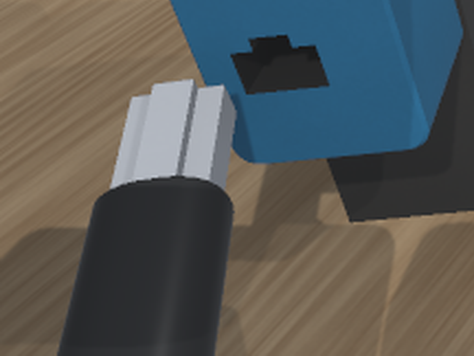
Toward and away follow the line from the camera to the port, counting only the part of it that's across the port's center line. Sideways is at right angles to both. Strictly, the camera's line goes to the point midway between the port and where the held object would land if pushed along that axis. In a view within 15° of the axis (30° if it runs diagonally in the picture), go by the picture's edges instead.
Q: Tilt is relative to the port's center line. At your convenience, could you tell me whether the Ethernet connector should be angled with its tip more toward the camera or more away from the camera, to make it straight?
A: Away
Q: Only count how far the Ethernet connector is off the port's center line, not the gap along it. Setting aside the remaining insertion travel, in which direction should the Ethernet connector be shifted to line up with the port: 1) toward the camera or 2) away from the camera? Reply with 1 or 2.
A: 1
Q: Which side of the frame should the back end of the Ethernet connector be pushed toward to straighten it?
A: Left
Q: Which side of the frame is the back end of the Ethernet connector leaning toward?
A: Right
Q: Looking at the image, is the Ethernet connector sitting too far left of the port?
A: Yes
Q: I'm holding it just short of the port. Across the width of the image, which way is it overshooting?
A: To the left.
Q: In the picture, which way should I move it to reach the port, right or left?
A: right
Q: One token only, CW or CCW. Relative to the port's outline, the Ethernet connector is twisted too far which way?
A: CW
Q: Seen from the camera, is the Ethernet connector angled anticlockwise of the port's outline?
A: No
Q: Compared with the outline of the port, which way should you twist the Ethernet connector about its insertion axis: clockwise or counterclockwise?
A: Twist it counterclockwise.
